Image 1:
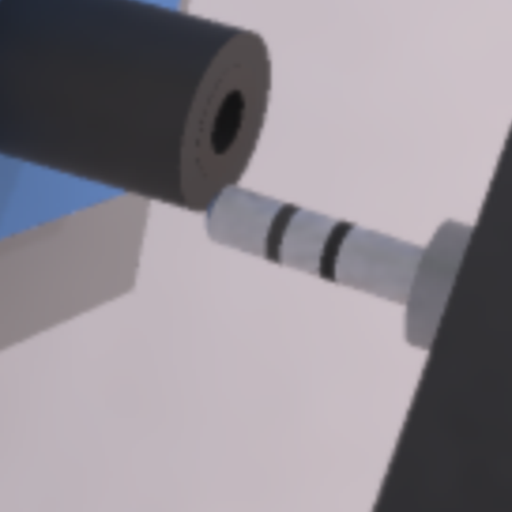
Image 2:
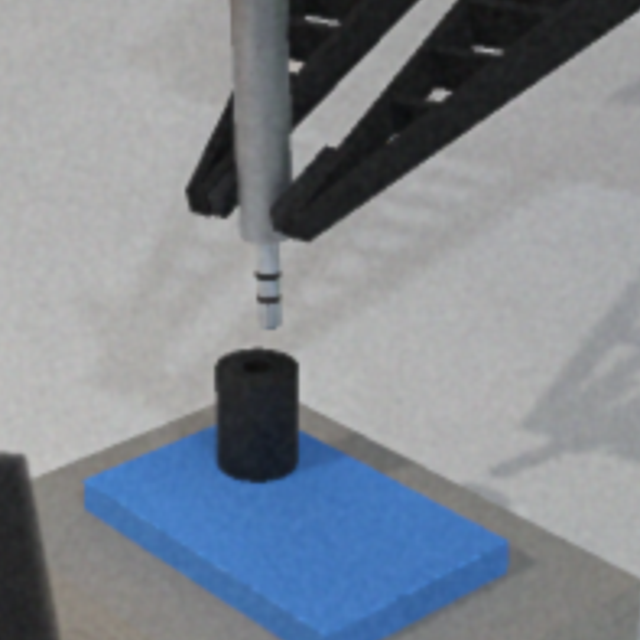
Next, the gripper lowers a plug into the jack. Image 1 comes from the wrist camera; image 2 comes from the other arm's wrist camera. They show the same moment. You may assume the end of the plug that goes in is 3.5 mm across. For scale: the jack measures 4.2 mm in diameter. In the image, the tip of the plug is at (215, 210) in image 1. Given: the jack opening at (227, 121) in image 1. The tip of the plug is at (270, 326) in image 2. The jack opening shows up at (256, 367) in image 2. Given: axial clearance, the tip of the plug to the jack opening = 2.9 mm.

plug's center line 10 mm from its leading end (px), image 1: (368, 261)
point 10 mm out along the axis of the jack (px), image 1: (374, 163)
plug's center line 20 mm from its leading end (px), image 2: (265, 193)
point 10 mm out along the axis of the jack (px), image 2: (256, 301)
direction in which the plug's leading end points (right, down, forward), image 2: [0.08, 0.91, 0.40]
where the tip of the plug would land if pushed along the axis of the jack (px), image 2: (269, 345)
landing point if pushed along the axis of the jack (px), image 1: (170, 197)

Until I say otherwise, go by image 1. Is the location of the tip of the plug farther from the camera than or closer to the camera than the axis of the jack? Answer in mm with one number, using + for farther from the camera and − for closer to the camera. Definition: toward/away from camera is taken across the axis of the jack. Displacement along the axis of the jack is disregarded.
-4.5

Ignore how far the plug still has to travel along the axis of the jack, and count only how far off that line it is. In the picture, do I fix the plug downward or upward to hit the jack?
Fix it upward in the picture.
